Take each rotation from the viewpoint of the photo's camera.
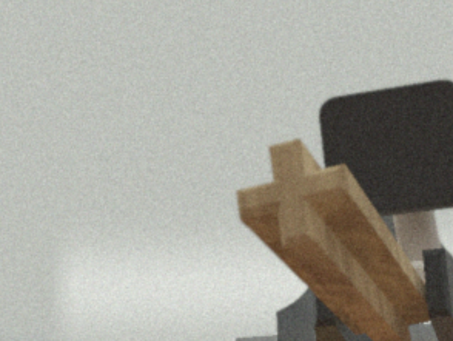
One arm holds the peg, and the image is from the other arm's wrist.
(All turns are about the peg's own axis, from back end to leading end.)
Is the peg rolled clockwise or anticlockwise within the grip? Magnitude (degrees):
anticlockwise, 5 degrees
